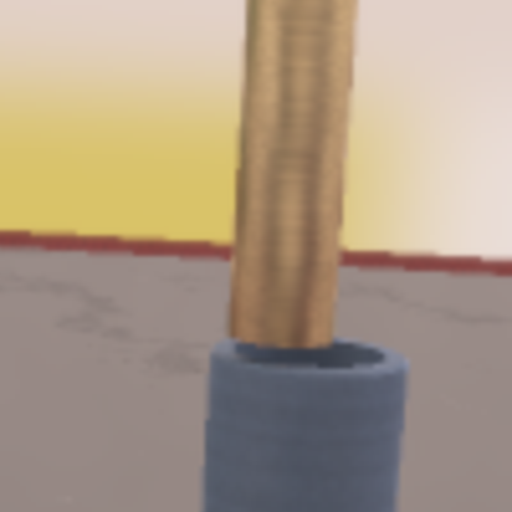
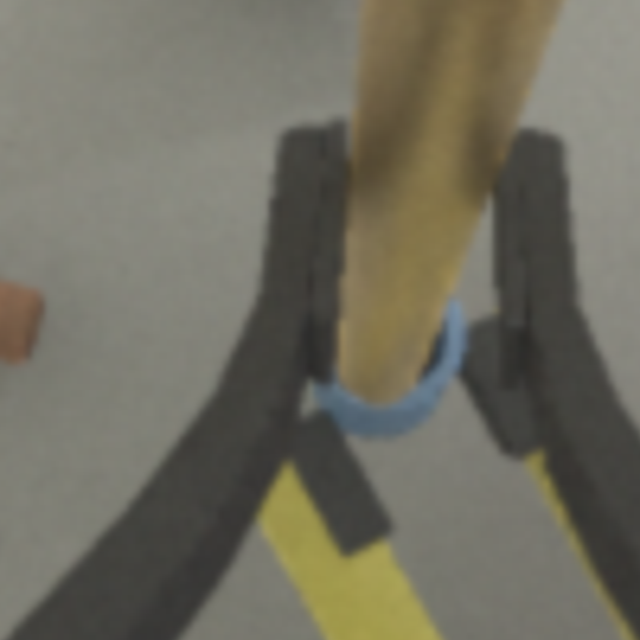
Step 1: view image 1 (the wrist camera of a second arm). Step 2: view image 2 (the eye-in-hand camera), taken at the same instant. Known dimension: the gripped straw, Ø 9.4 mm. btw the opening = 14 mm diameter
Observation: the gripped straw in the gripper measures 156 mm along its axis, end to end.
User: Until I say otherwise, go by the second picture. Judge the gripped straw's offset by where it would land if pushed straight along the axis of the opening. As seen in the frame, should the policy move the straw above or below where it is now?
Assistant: Above

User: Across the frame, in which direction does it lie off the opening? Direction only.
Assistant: left

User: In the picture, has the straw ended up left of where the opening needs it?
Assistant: Yes

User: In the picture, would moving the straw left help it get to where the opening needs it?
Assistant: No
